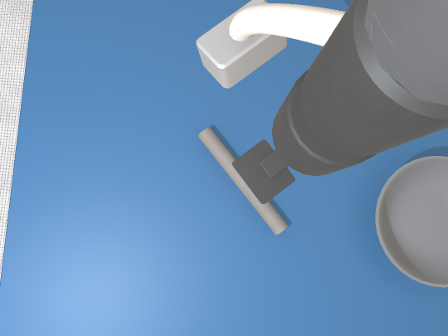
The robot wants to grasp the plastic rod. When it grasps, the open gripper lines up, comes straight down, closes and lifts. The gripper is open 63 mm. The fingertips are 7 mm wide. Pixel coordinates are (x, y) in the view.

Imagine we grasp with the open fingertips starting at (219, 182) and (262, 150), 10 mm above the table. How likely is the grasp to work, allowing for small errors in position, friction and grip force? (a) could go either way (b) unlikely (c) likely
a
